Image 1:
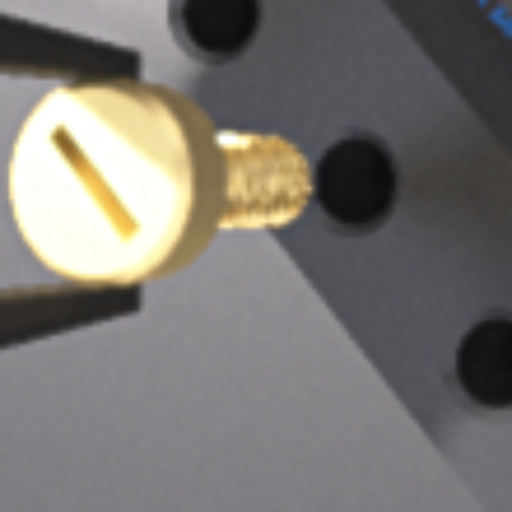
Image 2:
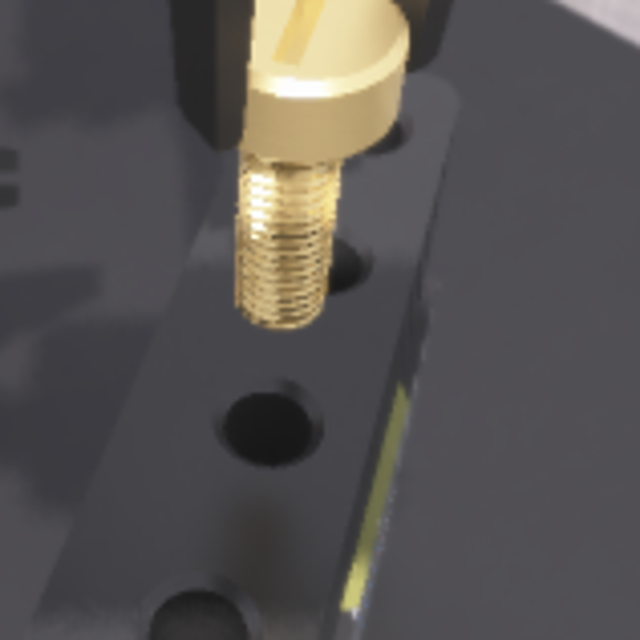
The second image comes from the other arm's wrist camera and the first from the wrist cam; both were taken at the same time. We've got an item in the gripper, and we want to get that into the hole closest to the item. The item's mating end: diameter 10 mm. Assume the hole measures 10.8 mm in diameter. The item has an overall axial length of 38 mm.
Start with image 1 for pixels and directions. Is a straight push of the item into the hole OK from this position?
Yes. It's lined up and straight, so push it straight in.
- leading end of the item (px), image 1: (271, 181)
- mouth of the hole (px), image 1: (349, 181)
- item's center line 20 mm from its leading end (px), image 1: (186, 181)
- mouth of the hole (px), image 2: (268, 421)
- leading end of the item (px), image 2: (278, 297)
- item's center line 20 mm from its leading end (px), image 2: (290, 165)
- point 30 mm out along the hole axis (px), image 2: (283, 253)
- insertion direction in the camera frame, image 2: [0.02, 0.72, 0.70]
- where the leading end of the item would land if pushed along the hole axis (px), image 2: (268, 420)
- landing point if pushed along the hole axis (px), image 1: (350, 181)
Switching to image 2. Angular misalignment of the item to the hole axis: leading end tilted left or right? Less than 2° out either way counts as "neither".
neither
